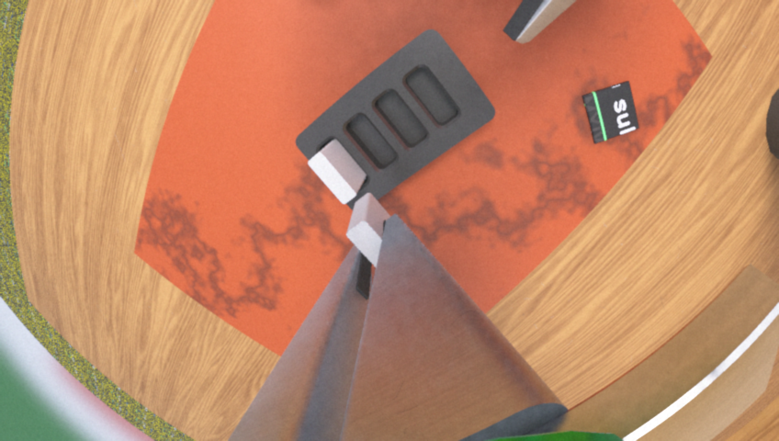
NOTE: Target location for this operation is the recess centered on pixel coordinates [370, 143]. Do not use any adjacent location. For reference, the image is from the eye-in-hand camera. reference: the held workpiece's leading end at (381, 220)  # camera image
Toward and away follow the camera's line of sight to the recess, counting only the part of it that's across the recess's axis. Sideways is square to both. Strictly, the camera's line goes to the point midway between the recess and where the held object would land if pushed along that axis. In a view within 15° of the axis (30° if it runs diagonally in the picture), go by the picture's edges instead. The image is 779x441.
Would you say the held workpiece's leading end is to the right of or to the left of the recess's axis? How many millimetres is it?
17.8 mm right
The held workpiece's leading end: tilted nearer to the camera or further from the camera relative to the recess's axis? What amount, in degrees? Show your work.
Leading end at (381, 220)
20 mm back along its center line: (379, 241)
If it were straight, that would be at (373, 245)
The difference has a component of 5.8 px nearer to the camera
At about 2.49 px/mm, that's 5.8 / 2.49 = 2.3 mm
Its back end leans asin(2.3 / 20) = 7° that way, so its leading end points further from the camera
Answer: 7° further
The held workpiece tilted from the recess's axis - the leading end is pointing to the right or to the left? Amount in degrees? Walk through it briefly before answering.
Leading end at (381, 220)
20 mm back along its center line: (379, 241)
If it were straight, that would be at (373, 245)
The difference has a component of 4.3 px to the right
At about 2.89 px/mm, that's 4.3 / 2.89 = 1.5 mm
Its back end leans asin(1.5 / 20) = 4° that way, so its leading end points to the left
Answer: 4° left
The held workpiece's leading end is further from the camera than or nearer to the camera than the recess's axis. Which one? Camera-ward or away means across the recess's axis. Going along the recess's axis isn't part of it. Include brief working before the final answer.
Leading end at (381, 220), recess at (370, 143)
Gap along the axis ≈ 30.5 mm
Pushed straight in, it lands at (389, 192)
Its miss has a component of 36.3 px further from the camera
Scale that way ≈ 2.02 px/mm
Offset = 36.3 / 2.02 = 18.0 mm
Answer: further
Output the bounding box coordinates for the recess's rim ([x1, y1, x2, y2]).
[342, 112, 398, 172]
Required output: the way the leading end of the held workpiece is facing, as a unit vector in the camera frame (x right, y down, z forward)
[0.00, -0.37, 0.93]
